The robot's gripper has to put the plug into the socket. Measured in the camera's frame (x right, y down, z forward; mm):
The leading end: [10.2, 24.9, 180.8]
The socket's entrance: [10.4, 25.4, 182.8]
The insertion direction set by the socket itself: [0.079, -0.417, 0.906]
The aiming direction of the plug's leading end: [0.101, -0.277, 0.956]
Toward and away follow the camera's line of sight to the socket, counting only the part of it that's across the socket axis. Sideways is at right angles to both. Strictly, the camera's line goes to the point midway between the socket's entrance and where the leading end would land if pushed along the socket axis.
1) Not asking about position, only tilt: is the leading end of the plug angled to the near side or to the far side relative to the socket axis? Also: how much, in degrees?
8 degrees to the far side

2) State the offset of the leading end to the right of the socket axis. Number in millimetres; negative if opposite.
-0.1

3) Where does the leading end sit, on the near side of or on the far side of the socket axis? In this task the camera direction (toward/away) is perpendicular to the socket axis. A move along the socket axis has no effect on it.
Near side

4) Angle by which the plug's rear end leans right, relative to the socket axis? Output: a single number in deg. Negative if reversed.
-1
